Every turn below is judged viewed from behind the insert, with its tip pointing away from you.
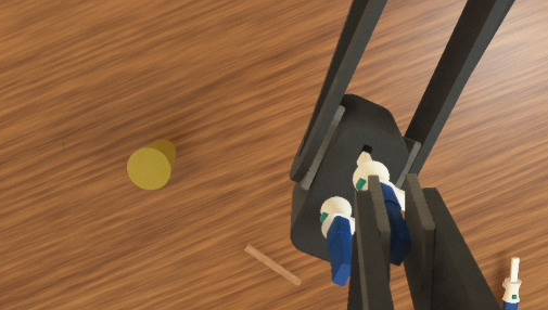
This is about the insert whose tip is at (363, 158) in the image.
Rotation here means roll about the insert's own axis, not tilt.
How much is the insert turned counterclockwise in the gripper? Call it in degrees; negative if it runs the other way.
-30
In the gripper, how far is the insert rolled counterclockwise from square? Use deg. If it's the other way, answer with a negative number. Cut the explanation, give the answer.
-30
